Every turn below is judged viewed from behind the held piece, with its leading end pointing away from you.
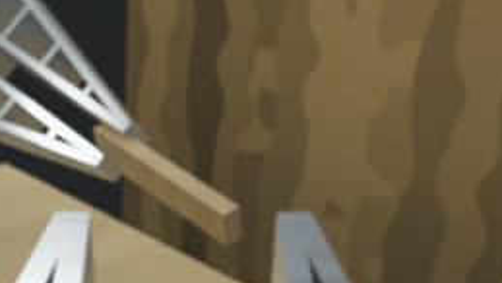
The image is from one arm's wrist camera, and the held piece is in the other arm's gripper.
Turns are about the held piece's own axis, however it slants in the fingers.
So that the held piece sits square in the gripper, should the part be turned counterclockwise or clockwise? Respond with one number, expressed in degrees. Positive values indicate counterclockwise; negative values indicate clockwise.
-32
